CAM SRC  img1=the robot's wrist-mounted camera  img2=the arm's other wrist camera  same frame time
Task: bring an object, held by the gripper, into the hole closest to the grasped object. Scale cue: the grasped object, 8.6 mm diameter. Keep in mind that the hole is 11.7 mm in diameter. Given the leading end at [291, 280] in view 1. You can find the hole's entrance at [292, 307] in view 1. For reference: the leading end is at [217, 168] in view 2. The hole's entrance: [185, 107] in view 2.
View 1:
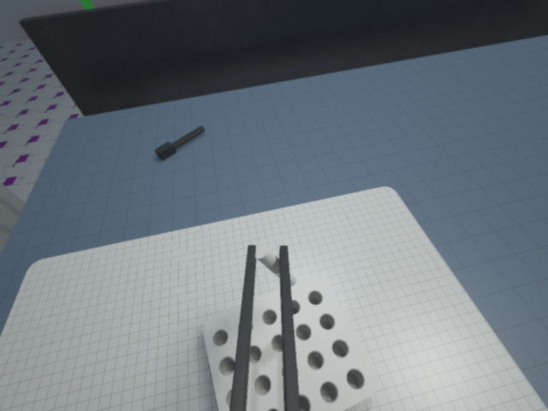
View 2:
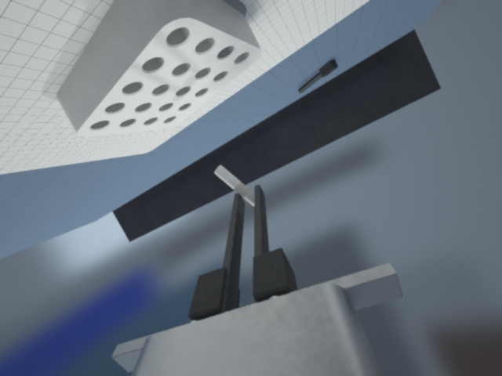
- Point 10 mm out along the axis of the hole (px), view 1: [292, 302]
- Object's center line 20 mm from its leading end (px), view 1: [278, 268]
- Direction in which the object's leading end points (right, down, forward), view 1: [0.45, 0.57, 0.69]
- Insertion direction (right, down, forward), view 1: [0.07, 0.63, 0.77]
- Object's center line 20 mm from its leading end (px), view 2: [236, 184]
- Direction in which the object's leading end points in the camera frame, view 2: [-0.76, -0.64, 0.01]
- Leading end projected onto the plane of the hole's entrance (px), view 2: [184, 106]
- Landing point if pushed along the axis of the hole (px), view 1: [292, 308]
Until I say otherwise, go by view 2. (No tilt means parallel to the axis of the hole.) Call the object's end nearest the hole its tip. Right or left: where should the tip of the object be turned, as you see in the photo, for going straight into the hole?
right
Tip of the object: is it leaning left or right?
Left.
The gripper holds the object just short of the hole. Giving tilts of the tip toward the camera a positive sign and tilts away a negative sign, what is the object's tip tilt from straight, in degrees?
-6°
